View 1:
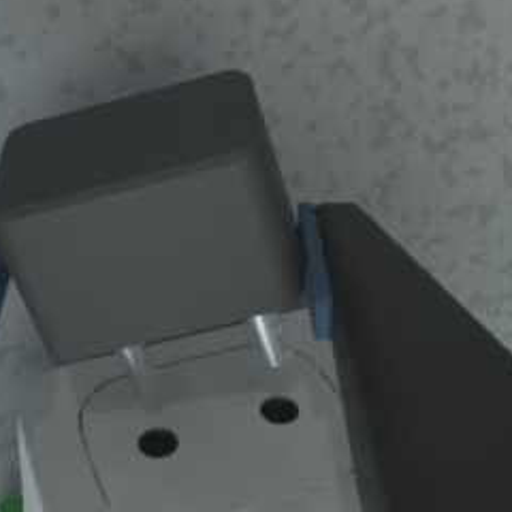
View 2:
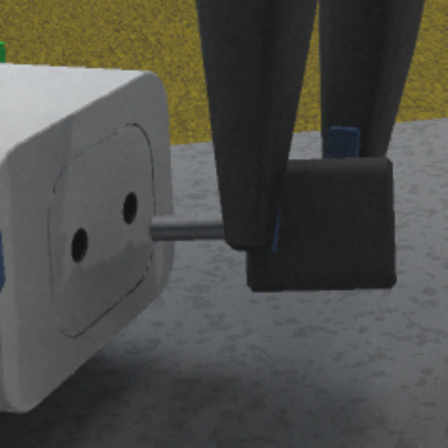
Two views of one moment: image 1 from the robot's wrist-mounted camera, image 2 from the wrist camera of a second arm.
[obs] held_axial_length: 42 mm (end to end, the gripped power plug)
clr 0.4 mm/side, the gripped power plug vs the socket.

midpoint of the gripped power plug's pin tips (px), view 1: [211, 373]
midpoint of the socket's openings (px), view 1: [220, 426]
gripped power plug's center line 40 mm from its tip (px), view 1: [124, 146]
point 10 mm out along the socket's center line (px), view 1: [220, 369]
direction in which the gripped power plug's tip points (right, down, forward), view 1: [0.28, 0.87, 0.40]
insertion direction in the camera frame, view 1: [0.00, 0.95, 0.32]
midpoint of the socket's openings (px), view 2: [105, 226]
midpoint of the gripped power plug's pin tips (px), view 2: [159, 227]
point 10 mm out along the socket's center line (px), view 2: [157, 230]
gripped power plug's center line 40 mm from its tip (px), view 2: [386, 221]
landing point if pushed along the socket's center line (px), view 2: [109, 223]
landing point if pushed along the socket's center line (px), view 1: [211, 428]
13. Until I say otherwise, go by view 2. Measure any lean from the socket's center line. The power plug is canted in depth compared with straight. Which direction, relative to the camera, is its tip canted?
Toward the camera
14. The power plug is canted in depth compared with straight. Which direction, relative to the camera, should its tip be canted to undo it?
Away from the camera
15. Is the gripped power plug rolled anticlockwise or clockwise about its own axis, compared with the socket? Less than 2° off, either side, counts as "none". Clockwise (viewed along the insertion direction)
clockwise
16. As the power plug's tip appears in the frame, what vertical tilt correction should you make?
Tip tilted up
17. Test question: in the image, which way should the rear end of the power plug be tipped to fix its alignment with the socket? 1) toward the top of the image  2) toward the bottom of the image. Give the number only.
2
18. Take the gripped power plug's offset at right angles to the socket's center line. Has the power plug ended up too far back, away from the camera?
Yes
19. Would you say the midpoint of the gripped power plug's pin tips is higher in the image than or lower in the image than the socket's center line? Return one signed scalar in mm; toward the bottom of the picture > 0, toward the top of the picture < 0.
-1
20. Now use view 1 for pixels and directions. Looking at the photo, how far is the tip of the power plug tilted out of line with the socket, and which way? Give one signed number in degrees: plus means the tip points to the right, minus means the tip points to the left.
16°
